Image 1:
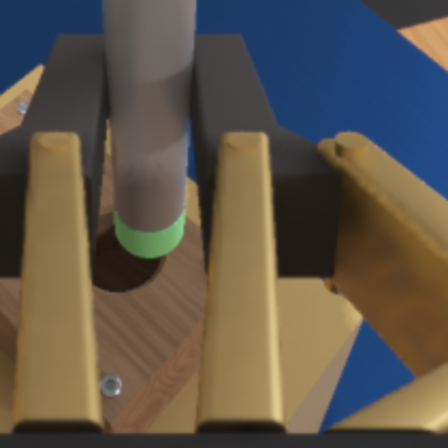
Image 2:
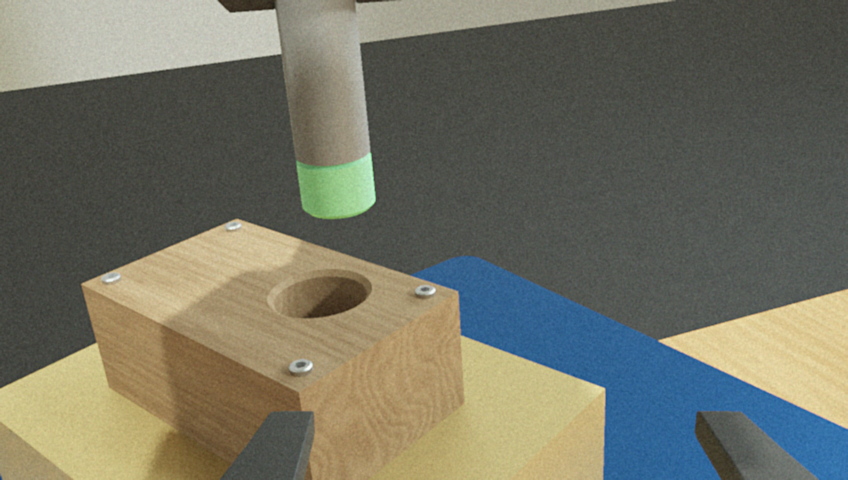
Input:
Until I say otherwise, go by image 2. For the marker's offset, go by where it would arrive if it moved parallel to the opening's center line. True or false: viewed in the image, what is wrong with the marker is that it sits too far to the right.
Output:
True
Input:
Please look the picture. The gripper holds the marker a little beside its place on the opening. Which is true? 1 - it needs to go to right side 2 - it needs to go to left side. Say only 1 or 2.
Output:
2
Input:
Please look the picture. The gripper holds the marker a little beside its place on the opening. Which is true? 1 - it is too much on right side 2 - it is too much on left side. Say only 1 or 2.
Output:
1
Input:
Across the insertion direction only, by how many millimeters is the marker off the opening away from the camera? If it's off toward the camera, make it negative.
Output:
-9.2 mm
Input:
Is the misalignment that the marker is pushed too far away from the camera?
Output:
No
